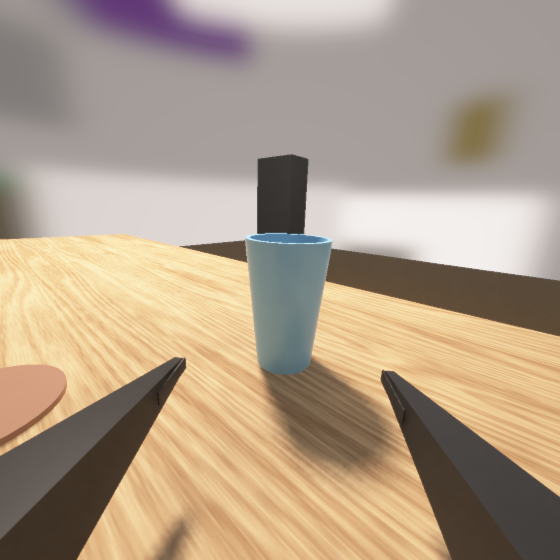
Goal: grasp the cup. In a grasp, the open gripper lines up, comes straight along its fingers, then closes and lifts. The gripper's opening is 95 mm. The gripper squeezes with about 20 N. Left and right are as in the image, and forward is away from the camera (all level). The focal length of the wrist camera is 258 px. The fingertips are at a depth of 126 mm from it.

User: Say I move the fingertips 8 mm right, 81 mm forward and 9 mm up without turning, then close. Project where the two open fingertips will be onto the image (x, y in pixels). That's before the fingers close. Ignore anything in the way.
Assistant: [231, 293] and [353, 299]

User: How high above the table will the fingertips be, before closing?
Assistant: 60 mm

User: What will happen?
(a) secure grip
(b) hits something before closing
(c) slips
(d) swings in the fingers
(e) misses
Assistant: a
